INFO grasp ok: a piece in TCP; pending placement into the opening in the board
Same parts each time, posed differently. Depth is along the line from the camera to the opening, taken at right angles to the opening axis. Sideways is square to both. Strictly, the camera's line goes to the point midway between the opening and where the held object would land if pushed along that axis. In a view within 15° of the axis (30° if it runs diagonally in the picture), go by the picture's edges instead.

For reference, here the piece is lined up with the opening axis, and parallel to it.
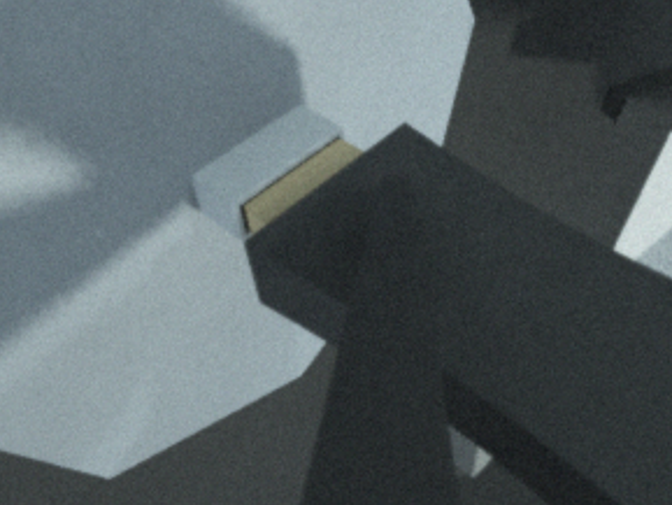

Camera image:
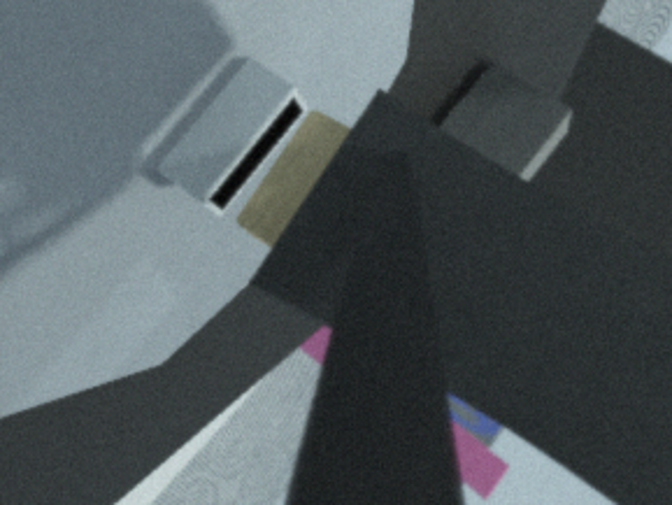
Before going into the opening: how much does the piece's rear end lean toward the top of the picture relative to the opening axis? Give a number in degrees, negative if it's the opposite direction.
5.9
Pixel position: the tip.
(279, 170)

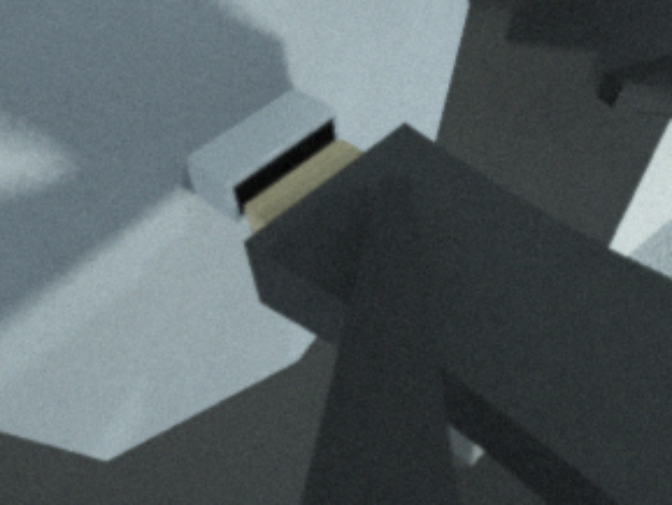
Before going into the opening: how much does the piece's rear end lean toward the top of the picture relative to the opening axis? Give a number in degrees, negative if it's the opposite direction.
0.0
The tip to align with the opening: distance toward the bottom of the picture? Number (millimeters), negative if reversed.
-2.0
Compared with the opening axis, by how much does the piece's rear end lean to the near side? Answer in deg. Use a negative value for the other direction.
0.0
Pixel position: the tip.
(295, 183)

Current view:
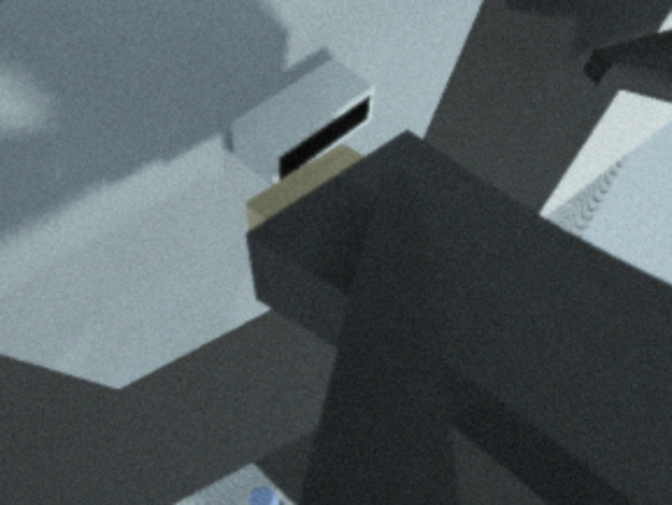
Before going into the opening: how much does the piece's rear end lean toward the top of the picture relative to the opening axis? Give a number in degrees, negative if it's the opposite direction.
5.6
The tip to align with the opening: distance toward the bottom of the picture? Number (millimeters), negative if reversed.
-9.7
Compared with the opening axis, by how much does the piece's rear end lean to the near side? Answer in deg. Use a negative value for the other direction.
9.3
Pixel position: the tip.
(295, 185)

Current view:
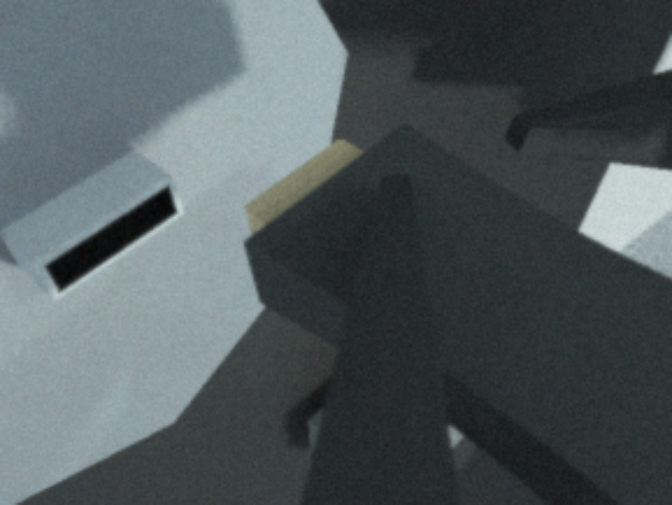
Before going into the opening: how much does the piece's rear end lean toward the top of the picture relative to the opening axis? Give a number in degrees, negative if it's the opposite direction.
0.0
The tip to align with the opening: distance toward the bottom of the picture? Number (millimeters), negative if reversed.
23.5
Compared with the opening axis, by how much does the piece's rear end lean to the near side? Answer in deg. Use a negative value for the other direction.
0.0
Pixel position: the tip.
(295, 183)

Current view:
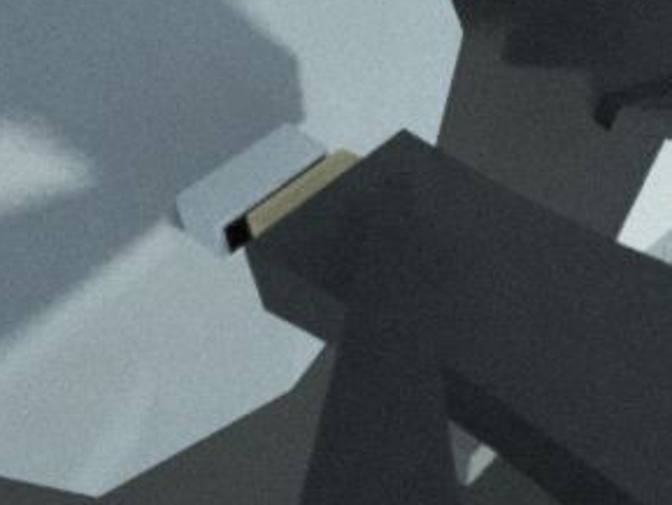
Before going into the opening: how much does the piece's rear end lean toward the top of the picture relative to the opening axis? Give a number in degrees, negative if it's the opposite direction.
2.2
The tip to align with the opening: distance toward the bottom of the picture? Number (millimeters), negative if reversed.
3.1
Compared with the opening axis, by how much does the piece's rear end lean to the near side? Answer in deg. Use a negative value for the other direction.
4.4
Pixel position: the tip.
(297, 193)

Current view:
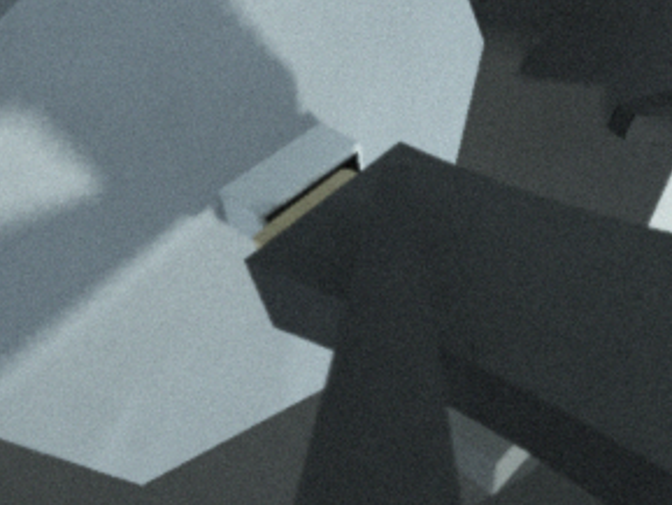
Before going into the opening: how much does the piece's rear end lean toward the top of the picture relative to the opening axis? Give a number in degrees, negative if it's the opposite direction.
6.4
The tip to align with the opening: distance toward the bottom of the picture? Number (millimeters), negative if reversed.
-4.0
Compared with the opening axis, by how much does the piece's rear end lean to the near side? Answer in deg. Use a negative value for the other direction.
9.6
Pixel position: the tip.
(302, 215)

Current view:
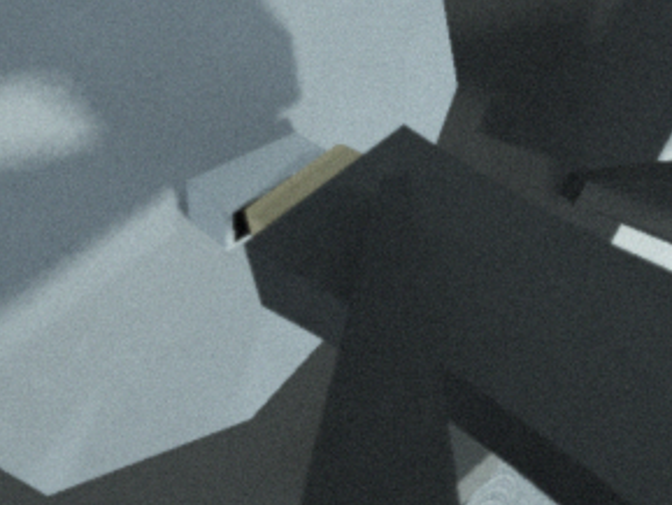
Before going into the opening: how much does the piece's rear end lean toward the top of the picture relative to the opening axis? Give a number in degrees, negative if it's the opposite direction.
1.1
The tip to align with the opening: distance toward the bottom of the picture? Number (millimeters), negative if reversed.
2.9
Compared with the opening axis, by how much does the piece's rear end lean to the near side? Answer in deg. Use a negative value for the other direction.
1.9
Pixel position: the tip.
(295, 188)
